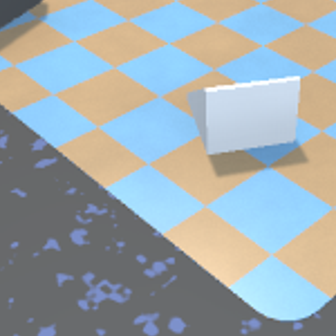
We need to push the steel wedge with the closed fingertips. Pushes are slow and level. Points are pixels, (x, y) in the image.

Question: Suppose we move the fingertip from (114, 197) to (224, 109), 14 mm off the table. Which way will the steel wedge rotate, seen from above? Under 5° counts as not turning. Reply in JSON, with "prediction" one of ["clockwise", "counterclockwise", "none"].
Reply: {"prediction": "none"}
